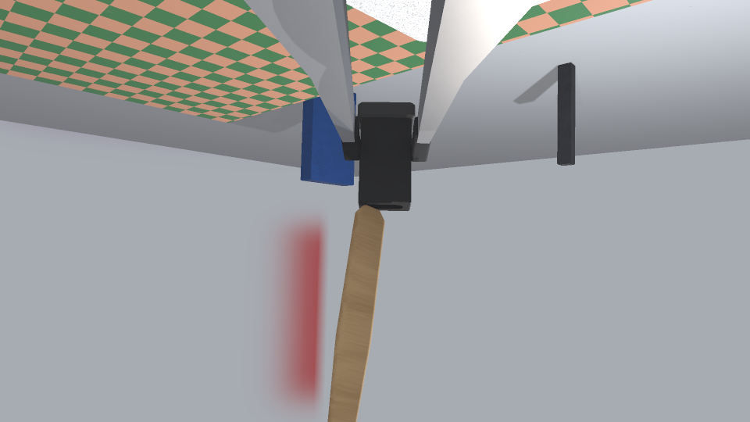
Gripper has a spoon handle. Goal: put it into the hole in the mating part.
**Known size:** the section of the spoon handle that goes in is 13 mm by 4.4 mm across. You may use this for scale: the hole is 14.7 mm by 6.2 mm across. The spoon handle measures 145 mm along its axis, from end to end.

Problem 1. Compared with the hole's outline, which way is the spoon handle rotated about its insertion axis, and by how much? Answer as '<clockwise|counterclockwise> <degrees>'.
clockwise 31
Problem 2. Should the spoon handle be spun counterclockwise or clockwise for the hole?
Counterclockwise
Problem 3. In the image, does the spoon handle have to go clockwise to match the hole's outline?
No.
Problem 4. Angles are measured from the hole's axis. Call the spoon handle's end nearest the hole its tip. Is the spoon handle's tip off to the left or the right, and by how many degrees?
The right, 5°
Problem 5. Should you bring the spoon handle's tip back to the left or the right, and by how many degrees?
The left, 5°
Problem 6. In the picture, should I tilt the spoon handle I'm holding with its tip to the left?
Yes
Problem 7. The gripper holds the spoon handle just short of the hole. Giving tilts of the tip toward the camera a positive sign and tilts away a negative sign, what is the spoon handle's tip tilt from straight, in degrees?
-16°
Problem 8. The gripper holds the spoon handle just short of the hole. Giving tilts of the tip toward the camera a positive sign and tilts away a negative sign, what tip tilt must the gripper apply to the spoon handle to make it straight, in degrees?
+16°
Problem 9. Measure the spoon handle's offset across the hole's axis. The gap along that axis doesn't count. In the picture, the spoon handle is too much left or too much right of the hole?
Too much left
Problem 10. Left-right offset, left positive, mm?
5.2 mm
